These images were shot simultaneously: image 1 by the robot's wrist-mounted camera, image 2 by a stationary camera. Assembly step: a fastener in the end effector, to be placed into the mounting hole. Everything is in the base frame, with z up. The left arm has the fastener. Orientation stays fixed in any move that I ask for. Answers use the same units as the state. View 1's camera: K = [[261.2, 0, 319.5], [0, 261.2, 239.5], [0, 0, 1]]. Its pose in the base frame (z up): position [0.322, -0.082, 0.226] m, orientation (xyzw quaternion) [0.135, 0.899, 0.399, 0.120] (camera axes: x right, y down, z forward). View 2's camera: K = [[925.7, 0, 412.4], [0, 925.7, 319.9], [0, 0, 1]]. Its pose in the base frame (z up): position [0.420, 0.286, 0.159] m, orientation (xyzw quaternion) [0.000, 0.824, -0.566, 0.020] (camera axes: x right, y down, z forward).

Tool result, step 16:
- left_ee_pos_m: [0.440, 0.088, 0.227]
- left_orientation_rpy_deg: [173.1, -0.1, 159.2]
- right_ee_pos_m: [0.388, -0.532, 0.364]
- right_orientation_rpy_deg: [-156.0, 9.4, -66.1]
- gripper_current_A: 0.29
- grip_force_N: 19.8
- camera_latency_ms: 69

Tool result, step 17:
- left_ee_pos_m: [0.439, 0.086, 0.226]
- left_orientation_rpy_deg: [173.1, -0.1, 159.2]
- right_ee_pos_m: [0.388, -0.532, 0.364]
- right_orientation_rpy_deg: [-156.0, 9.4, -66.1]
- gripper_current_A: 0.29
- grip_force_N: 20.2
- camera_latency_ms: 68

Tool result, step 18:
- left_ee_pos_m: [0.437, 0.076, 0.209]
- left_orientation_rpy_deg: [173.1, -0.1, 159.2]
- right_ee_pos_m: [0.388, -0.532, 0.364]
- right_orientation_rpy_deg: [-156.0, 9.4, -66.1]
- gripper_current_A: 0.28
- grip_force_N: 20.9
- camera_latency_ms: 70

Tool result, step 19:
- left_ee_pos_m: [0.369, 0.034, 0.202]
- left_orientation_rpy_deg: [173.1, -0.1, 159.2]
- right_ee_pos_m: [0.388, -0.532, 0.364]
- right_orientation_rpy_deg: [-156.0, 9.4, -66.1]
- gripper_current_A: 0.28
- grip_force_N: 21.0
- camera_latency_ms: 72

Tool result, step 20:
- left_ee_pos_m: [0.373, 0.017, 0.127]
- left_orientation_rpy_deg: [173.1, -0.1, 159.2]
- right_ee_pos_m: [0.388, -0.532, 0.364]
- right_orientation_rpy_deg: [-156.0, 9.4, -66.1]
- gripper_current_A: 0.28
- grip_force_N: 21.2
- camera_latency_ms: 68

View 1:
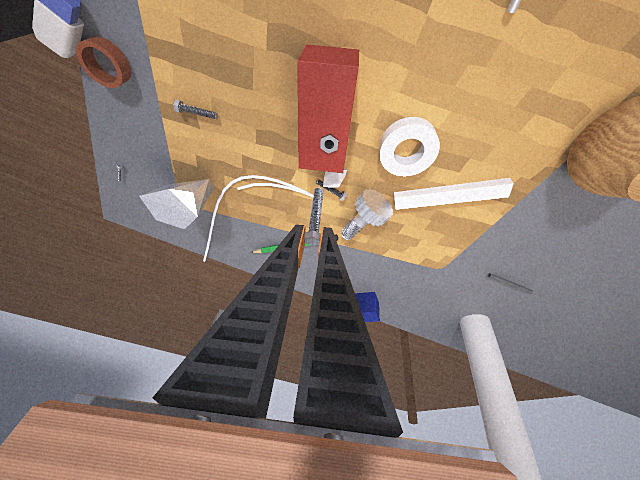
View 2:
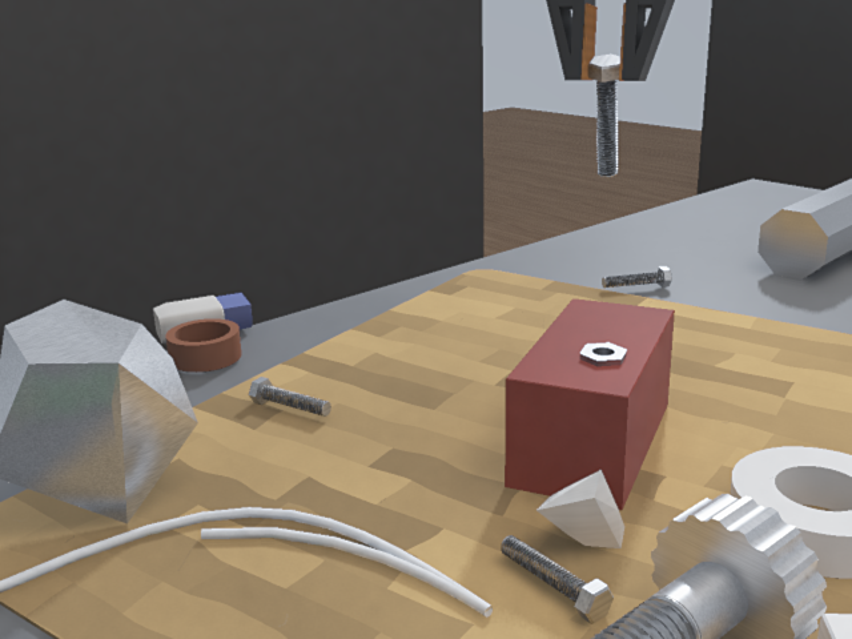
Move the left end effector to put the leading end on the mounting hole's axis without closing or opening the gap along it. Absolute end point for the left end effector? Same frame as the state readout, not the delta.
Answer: [0.372, 0.019, 0.127]
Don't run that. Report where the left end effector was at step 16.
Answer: [0.440, 0.088, 0.227]
